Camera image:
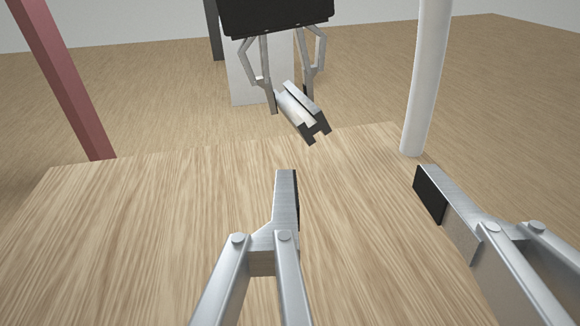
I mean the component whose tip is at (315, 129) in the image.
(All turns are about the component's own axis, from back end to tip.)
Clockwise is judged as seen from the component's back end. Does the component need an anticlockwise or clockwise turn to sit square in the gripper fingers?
Anticlockwise

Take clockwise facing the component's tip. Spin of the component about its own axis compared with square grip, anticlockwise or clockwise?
Anticlockwise

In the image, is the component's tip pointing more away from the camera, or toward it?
Toward
